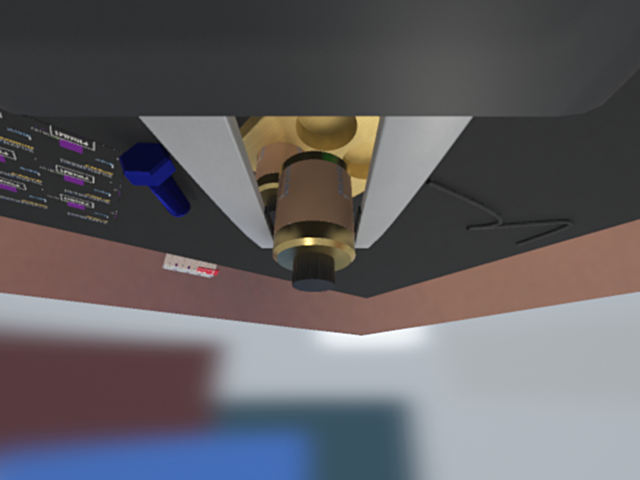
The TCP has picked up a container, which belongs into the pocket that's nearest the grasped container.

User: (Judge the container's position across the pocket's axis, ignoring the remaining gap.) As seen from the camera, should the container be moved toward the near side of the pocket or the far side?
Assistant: far
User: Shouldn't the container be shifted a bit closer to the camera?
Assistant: No
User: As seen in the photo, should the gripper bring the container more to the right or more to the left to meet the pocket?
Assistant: It should bring it more to the right.
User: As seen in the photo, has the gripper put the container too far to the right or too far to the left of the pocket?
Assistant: It has put it too far to the left.
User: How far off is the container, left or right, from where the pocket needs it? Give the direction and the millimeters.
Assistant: 6 mm left
